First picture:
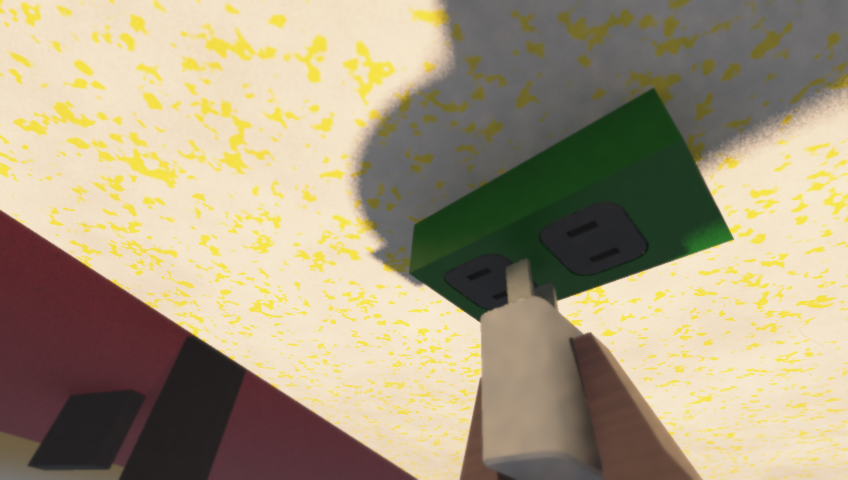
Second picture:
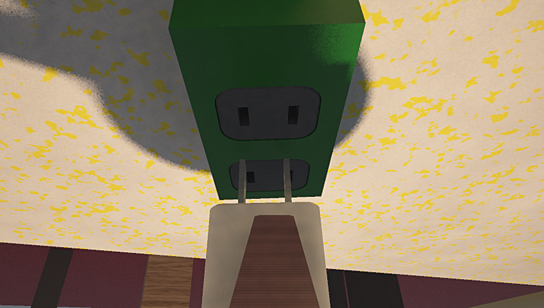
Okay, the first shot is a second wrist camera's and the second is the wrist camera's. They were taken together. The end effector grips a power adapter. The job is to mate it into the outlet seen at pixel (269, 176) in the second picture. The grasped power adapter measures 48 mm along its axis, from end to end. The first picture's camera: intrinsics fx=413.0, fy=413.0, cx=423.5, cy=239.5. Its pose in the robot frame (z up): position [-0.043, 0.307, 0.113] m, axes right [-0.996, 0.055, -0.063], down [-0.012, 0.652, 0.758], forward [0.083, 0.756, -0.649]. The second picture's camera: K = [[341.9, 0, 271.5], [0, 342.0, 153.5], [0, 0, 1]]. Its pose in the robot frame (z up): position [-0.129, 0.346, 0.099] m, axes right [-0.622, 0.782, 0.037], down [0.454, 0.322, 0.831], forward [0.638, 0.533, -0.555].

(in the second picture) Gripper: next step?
Shift the power adapter 1.4 mm right and 13.3 mm away from the camera. Then push it straight in.
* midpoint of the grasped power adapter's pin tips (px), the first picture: (530, 275)
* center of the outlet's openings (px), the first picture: (491, 284)
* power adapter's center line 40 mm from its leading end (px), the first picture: (549, 431)
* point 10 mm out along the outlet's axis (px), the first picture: (493, 314)
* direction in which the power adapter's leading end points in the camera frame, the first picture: [0.07, -0.75, 0.66]
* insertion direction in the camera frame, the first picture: [0.06, -0.76, 0.65]
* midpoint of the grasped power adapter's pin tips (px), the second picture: (264, 163)
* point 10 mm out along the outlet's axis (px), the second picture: (270, 204)
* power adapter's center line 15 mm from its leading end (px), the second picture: (265, 210)
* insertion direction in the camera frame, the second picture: [-0.04, -0.83, 0.56]
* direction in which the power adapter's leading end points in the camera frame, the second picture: [-0.02, -0.83, 0.56]
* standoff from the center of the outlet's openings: 3.2 mm
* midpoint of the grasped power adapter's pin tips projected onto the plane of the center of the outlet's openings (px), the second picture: (264, 154)
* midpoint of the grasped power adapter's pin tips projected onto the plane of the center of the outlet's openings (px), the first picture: (529, 265)
